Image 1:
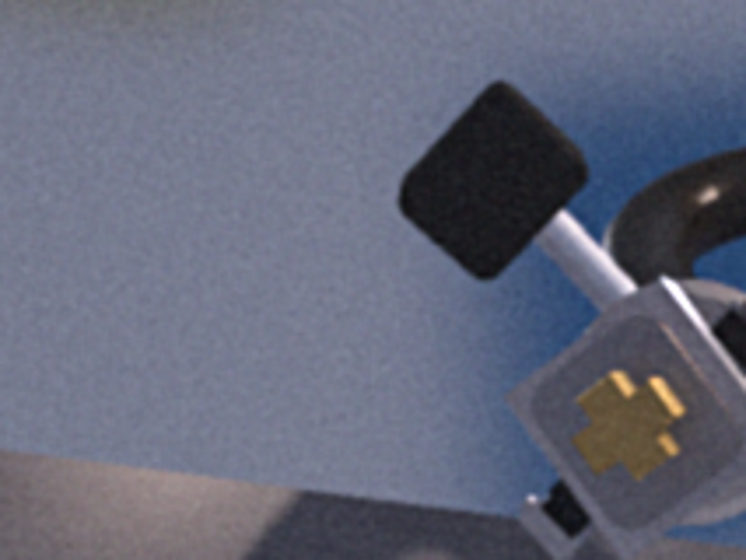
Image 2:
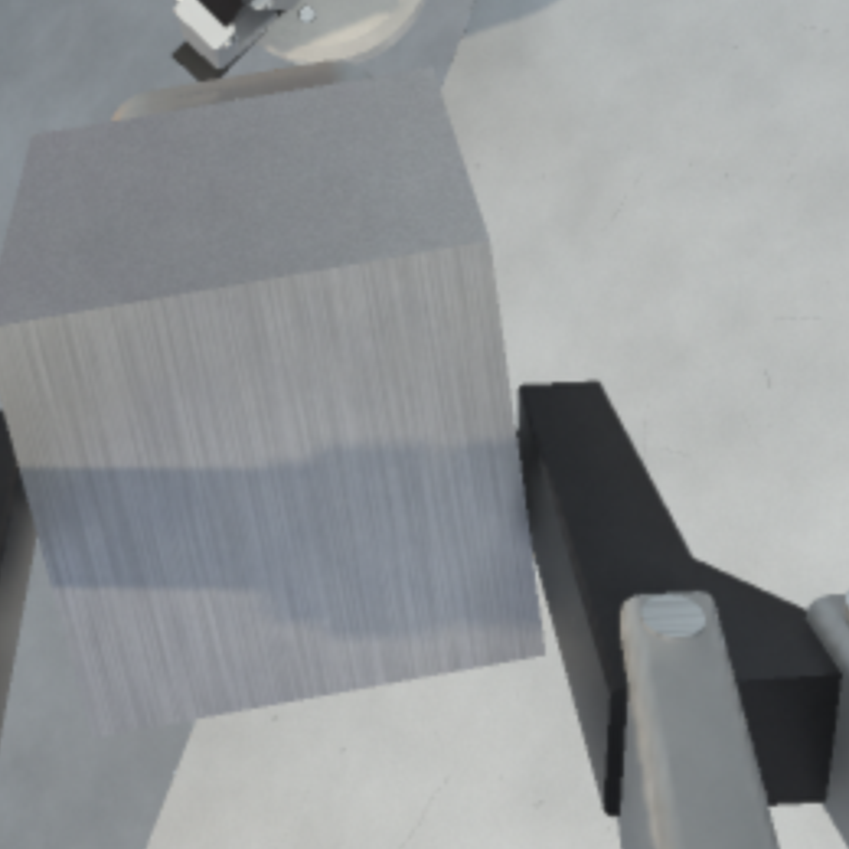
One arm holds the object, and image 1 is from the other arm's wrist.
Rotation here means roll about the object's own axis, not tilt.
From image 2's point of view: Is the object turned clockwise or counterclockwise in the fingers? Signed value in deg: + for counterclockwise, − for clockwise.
8.2

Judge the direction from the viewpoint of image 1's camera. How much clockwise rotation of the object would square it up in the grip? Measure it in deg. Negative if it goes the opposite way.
-8.2

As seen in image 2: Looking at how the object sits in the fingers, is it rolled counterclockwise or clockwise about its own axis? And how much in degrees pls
8.2° counterclockwise

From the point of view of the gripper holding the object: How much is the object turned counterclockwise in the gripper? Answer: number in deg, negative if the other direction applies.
8.2
